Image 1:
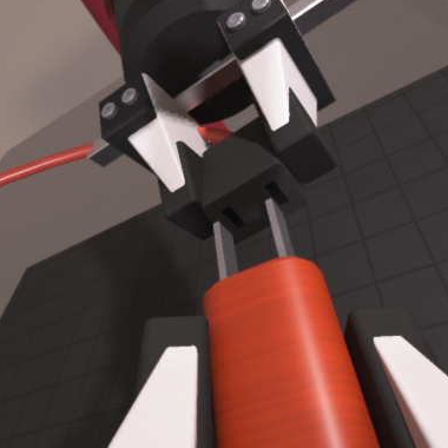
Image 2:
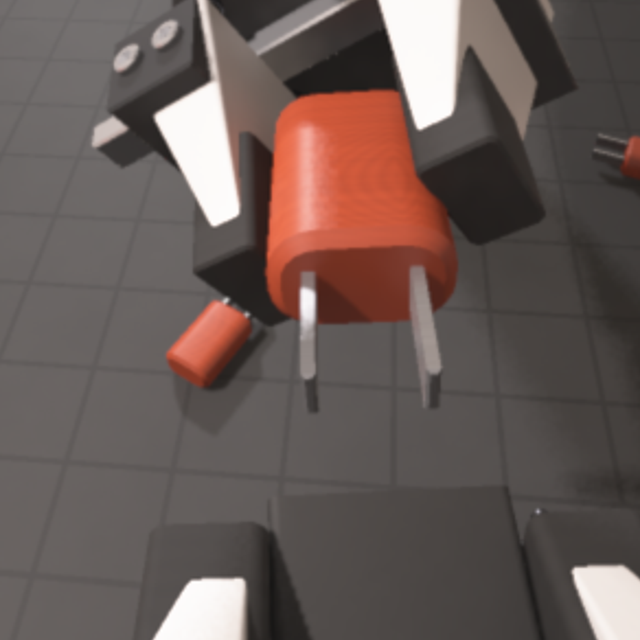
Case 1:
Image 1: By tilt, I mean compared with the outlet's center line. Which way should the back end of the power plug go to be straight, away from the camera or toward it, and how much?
Toward the camera, 14 degrees.

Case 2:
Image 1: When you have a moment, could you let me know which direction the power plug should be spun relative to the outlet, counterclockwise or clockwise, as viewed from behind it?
Counterclockwise

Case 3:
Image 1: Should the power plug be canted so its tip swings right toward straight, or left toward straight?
Right

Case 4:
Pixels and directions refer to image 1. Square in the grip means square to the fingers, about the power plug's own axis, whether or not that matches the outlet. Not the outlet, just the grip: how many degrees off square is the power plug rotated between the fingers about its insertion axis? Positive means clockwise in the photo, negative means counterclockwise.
-28°

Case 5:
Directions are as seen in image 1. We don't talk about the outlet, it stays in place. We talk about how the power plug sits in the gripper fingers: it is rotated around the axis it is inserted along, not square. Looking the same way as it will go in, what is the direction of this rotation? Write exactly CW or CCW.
CCW

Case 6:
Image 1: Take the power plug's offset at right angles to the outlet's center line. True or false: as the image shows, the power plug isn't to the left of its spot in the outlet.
False

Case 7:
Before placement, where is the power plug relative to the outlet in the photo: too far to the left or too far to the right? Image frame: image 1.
It's too far to the left.

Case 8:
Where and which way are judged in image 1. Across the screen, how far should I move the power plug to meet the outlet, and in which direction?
2.1 mm to the right

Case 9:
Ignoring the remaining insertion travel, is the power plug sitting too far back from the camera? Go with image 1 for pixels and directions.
No.
